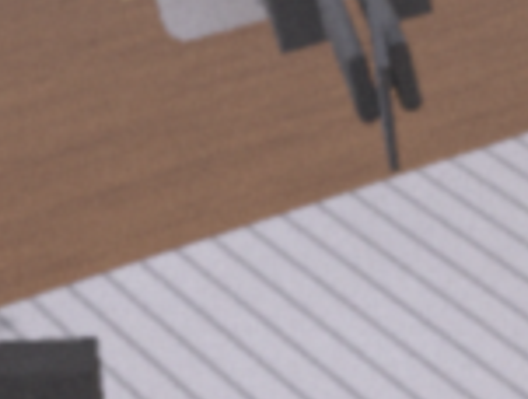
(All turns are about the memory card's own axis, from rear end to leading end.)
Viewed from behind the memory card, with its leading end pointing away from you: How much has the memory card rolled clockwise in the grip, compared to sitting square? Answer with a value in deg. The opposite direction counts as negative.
-7.4
